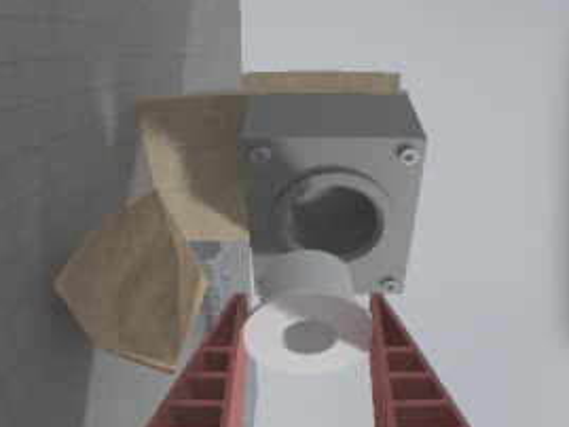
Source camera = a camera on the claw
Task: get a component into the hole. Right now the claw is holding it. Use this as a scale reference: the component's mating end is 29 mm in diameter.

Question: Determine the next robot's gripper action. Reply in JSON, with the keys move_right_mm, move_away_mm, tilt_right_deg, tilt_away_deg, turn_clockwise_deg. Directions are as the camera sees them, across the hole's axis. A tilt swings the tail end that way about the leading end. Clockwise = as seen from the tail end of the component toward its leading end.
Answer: {"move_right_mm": 9.7, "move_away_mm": -11.1, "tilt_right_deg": -1, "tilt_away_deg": -3, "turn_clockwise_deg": 0}
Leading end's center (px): [306, 282]
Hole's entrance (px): [333, 226]
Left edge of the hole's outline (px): [288, 228]
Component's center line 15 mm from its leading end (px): [307, 318]
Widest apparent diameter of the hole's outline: 90 px
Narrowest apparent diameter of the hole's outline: 71 px
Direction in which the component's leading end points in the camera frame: [-0.04, -0.75, 0.66]
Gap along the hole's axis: 14.4 mm
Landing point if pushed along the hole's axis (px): [305, 253]
